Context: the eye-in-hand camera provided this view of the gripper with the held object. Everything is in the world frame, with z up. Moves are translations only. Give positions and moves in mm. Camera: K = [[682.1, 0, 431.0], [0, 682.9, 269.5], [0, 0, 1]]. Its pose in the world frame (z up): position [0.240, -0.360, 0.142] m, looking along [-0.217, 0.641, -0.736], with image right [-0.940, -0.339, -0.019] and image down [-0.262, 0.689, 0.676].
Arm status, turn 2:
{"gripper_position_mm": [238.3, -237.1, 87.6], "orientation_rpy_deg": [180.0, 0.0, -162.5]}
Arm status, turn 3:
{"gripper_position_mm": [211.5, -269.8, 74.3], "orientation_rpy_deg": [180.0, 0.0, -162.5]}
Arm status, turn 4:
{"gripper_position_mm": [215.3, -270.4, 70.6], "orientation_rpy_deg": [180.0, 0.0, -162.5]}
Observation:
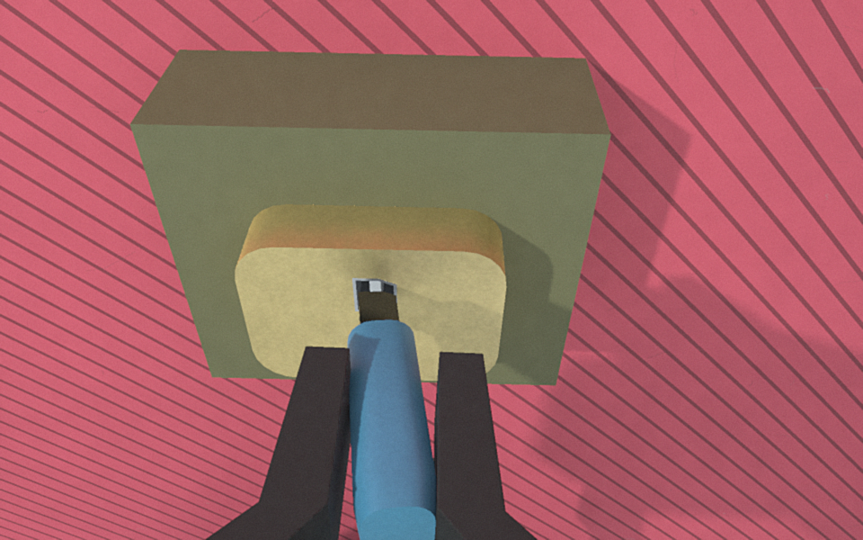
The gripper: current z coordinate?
70.6
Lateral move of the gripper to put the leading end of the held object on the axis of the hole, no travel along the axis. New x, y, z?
[215.7, -269.2, 70.6]
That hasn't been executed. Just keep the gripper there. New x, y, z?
[215.3, -270.4, 70.6]
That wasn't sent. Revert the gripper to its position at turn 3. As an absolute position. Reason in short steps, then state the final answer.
Now at [215.3, -270.4, 70.6]
Move by [-3.8, 0.6, 3.7]
x: 215.3 - 3.8 = 211.5
y: -270.4 + 0.6 = -269.8
z: 70.6 + 3.7 = 74.3
Answer: [211.5, -269.8, 74.3]
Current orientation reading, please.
[180.0, 0.0, -162.5]
